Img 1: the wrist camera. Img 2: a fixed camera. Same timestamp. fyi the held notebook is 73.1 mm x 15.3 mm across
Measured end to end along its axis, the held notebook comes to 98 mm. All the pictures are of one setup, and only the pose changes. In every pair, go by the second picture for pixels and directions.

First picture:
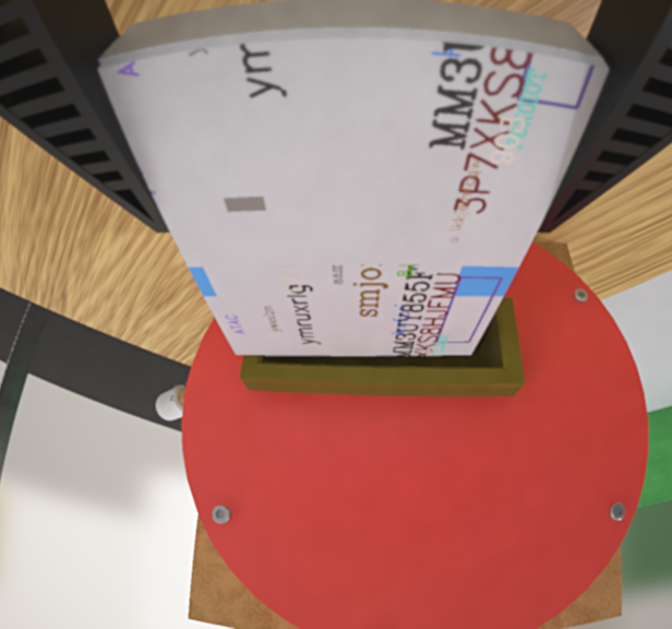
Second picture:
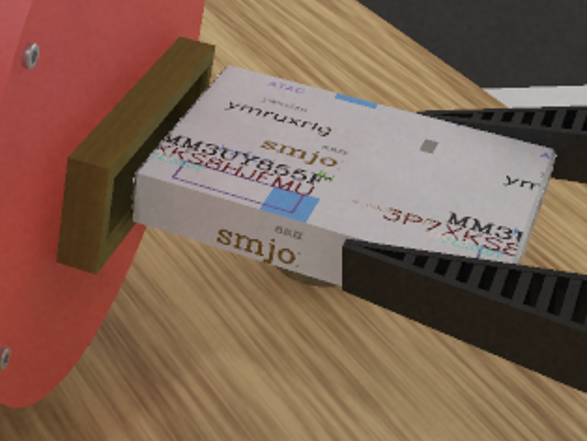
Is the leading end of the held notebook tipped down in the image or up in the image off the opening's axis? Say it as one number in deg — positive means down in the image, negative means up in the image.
-1
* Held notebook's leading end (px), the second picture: (179, 137)
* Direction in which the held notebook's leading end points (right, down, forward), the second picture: [-0.89, -0.26, 0.39]

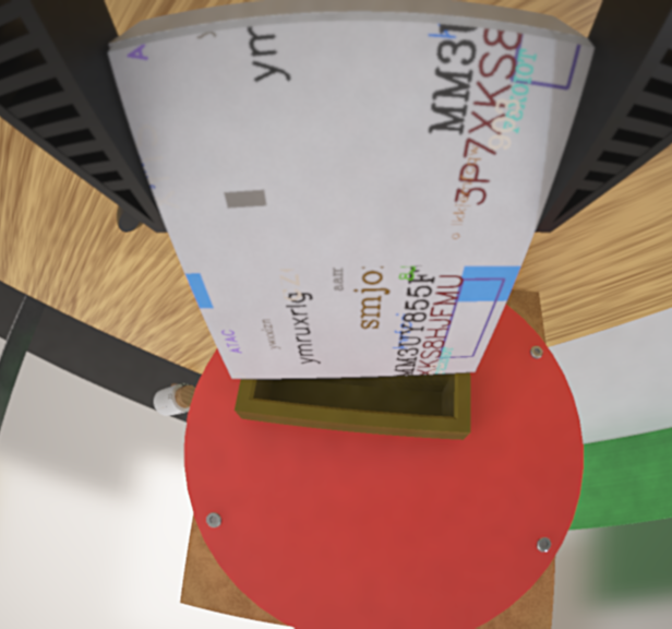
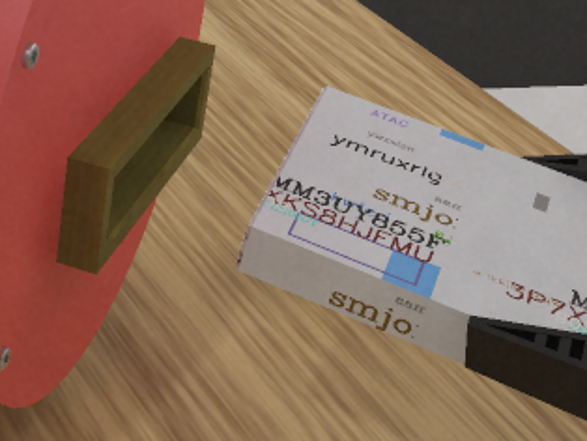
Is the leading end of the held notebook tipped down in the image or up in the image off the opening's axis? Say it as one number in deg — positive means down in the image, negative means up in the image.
-6
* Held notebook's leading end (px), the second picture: (281, 171)
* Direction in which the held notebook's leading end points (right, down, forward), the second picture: [-0.89, -0.36, 0.28]

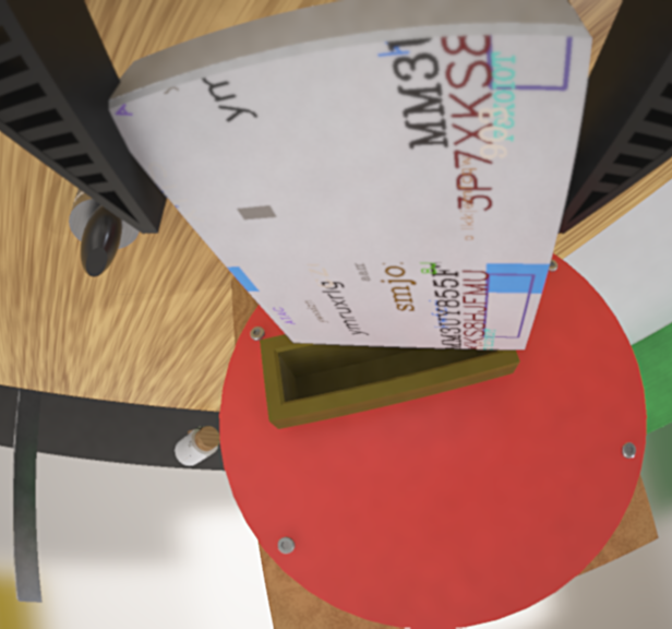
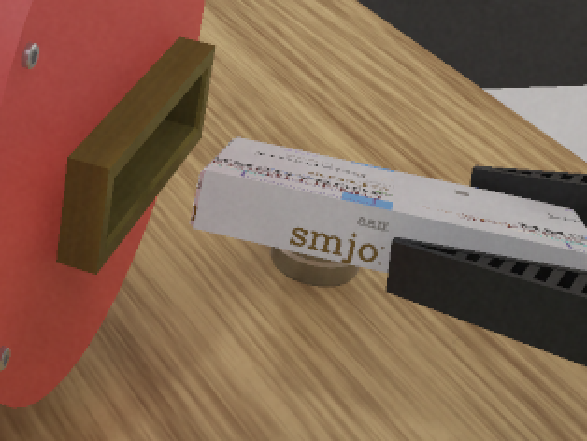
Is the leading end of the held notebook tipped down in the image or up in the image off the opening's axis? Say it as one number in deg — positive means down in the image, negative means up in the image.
3
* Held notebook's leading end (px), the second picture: (212, 177)
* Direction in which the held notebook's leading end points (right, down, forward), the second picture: [-0.95, -0.20, 0.25]

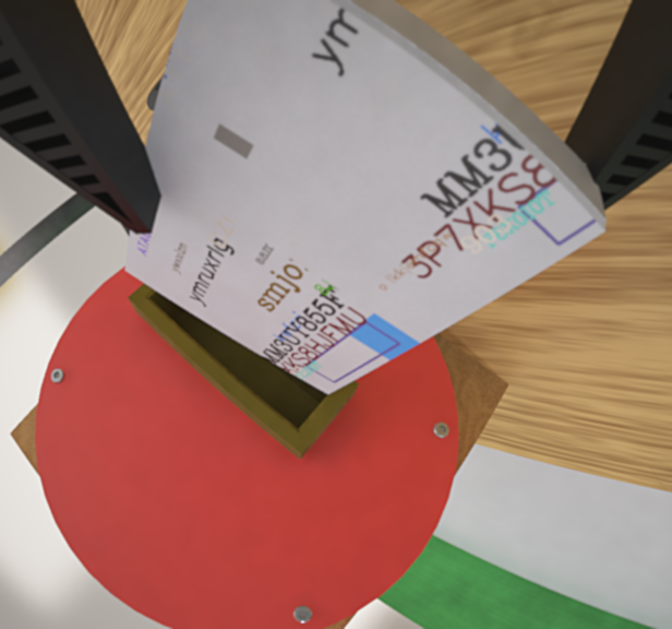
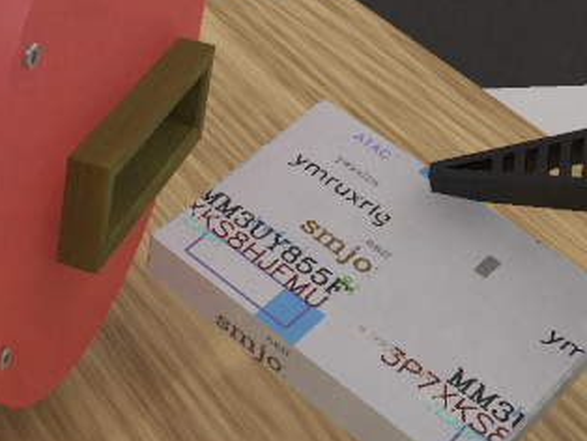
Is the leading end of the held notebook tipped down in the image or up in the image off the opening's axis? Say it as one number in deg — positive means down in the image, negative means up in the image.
-19
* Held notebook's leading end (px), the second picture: (235, 180)
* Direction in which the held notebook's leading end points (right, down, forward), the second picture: [-0.69, -0.53, 0.49]

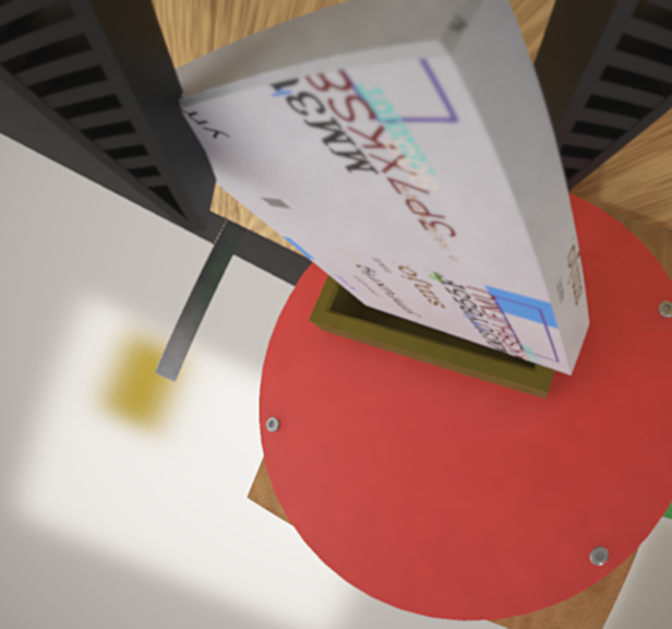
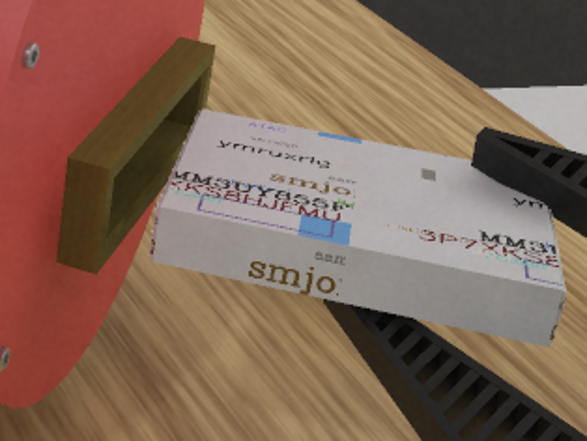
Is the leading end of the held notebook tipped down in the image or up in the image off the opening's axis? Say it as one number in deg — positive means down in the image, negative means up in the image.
4
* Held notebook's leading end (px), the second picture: (175, 178)
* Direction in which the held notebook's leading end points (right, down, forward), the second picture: [-0.96, -0.19, 0.22]

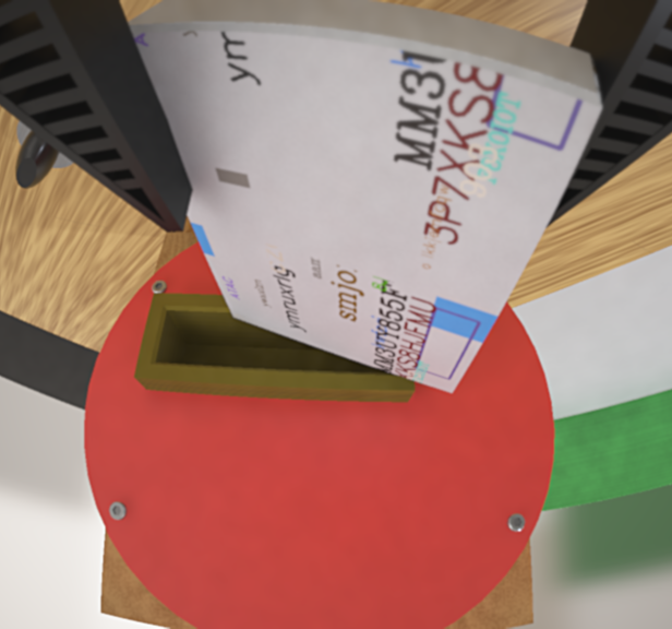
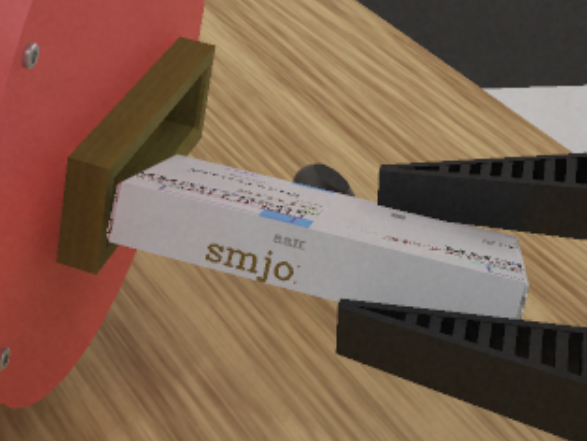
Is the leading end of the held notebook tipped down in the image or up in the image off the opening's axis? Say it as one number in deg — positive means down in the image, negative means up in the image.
2
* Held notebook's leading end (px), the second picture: (142, 193)
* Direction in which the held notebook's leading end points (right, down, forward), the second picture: [-0.93, -0.22, 0.29]
